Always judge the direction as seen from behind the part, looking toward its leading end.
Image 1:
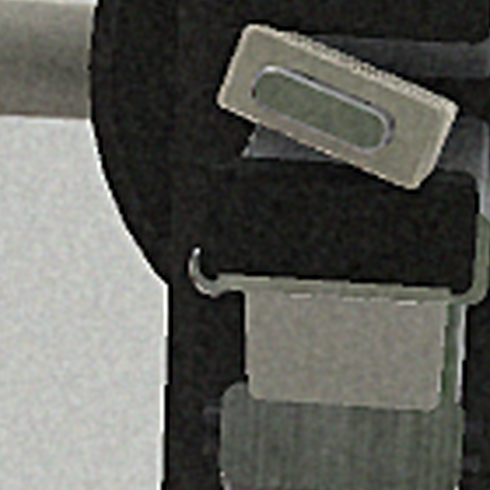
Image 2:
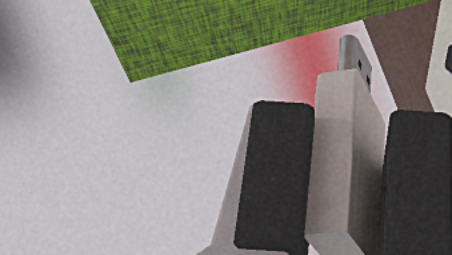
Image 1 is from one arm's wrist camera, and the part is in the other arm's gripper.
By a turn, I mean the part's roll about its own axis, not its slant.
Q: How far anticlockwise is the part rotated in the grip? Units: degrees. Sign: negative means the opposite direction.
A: 19
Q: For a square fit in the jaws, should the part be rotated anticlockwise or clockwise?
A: Clockwise
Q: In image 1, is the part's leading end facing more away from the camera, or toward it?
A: Toward
